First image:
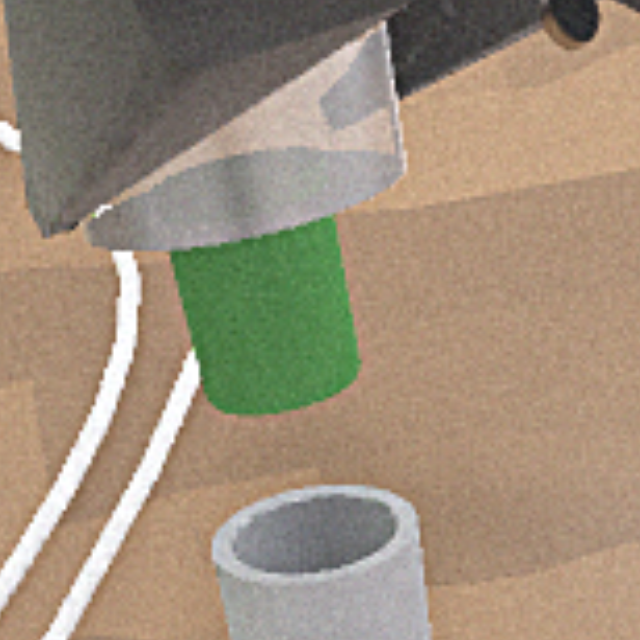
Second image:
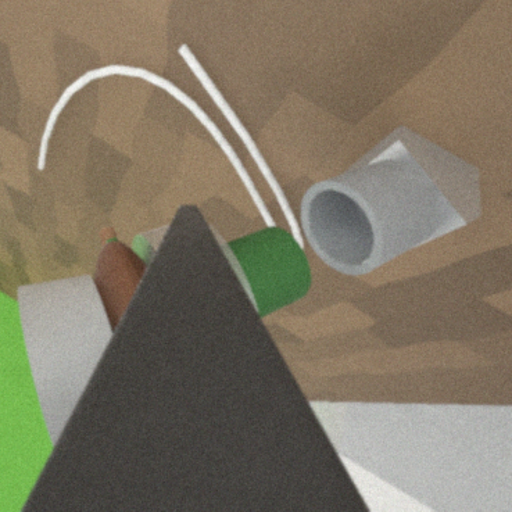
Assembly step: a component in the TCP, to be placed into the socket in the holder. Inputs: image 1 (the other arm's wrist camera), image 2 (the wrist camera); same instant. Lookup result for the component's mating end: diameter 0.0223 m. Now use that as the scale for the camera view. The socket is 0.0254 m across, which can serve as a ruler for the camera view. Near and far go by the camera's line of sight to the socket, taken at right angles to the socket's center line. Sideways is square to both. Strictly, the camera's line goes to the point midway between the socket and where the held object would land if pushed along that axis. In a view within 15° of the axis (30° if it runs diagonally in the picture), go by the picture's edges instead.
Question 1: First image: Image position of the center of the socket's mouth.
(314, 531)

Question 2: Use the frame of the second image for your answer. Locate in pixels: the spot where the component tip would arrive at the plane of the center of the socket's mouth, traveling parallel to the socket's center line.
(339, 235)

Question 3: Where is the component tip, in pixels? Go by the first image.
(284, 384)

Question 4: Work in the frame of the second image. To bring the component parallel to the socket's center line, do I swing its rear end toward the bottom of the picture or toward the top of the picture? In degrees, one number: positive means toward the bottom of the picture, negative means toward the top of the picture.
1

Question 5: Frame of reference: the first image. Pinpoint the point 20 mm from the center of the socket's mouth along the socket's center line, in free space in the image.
(293, 404)

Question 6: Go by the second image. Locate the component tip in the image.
(285, 260)

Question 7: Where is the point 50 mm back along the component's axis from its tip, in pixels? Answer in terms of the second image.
(126, 329)

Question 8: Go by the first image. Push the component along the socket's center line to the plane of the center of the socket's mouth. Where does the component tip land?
(310, 539)

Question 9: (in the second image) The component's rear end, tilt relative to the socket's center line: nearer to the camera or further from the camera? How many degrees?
Further, 3 deg

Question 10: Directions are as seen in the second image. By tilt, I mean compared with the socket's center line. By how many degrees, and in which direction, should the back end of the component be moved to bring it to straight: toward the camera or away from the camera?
3°, toward the camera

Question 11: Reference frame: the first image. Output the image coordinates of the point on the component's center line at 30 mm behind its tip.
(233, 151)

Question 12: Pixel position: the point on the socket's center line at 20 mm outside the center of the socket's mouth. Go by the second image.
(292, 248)

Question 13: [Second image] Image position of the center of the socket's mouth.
(337, 228)

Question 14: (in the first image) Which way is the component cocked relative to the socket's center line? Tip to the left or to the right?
Right

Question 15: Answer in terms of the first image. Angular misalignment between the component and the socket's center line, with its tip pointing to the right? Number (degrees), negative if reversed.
3
